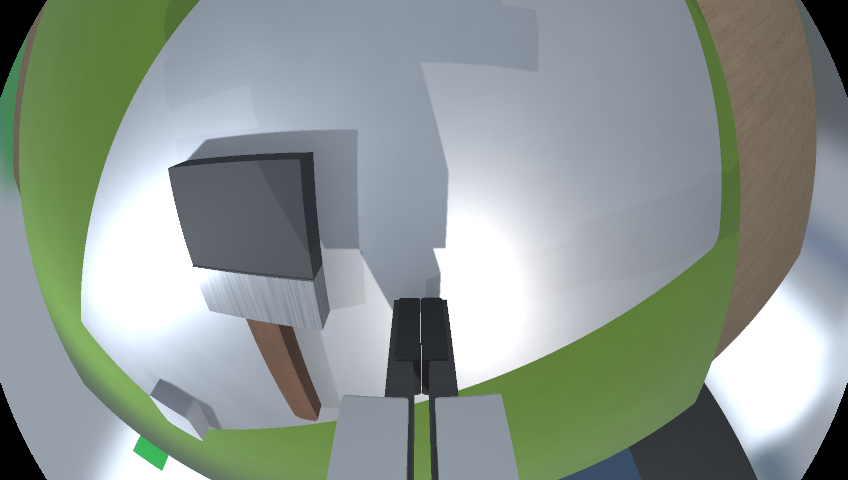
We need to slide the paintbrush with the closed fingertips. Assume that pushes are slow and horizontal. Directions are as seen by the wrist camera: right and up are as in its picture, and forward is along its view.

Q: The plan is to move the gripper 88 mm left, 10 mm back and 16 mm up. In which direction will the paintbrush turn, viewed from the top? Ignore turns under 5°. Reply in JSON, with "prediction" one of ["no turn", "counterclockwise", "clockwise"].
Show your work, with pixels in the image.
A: The push goes from [420, 318] to [224, 277].
In the image, it goes mostly left.
The center of mass is at [262, 301]. Projected to the push's height, it's at [259, 304].
The push's line passes above the center of mass.
Pushing left, above the center of mass, turns it counterclockwise.
Answer: {"prediction": "counterclockwise"}
